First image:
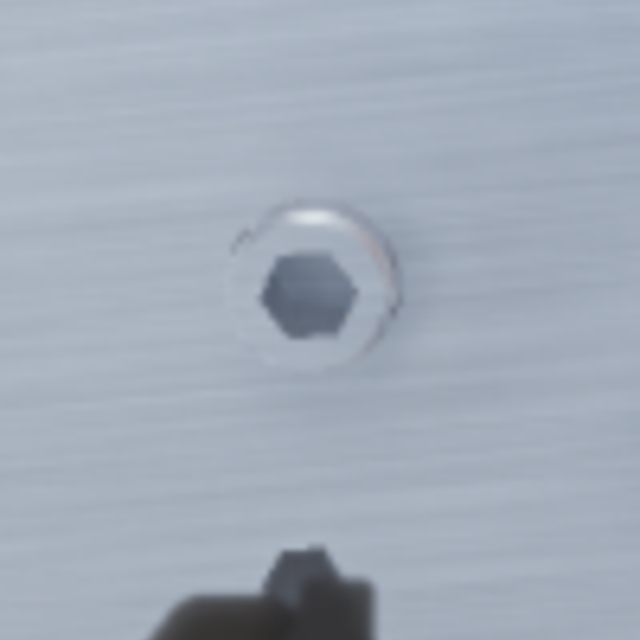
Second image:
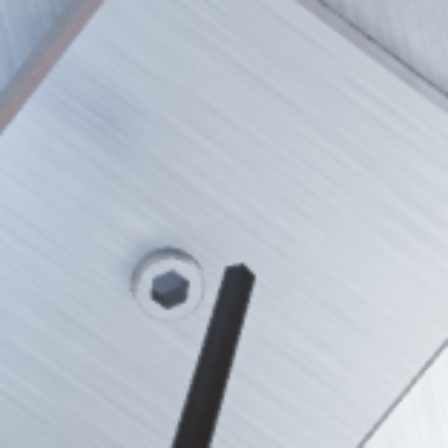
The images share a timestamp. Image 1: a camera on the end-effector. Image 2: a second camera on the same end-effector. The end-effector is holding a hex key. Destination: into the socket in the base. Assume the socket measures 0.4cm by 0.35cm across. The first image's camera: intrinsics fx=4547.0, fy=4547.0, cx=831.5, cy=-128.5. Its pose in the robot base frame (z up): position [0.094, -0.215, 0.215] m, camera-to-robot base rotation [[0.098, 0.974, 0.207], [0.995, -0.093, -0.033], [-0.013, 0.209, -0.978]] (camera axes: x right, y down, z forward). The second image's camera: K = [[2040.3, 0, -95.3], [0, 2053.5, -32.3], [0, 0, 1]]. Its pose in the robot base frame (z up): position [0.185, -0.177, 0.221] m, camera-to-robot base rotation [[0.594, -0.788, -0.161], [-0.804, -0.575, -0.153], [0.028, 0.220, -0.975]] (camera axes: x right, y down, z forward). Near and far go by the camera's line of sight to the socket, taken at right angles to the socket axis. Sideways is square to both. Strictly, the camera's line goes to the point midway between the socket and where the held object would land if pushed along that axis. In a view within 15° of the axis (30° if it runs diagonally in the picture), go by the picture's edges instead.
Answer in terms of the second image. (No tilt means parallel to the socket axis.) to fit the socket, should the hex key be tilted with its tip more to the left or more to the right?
left
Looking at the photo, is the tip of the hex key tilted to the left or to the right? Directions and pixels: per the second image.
To the right.
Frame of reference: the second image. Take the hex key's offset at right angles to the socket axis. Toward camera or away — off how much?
4.0 mm toward the camera.
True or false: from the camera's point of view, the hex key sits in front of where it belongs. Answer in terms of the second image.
True
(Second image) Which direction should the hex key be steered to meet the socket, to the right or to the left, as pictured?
It should be steered to the left.
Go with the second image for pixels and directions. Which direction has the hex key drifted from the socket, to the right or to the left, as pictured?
It has drifted to the right.
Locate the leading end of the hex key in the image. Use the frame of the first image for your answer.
[303, 585]
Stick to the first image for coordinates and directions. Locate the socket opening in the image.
[308, 295]
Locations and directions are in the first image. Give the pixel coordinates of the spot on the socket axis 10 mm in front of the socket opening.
[274, 375]
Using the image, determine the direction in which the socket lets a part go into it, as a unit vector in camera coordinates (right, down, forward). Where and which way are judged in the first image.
[0.01, -0.21, 0.98]
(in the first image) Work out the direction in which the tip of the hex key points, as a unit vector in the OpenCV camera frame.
[-0.16, 0.05, 0.99]
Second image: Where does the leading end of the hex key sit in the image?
[239, 278]
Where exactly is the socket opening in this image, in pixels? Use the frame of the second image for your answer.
[169, 289]
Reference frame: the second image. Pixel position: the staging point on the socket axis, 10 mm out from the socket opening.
[187, 331]
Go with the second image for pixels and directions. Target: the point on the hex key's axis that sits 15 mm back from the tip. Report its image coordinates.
[216, 358]
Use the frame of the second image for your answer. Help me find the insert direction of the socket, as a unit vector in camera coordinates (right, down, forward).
[-0.03, -0.22, 0.98]
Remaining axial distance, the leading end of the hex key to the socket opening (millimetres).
13.0 mm
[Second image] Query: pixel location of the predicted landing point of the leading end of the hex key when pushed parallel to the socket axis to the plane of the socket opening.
[213, 226]
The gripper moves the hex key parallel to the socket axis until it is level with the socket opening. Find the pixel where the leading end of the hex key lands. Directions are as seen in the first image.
[344, 467]
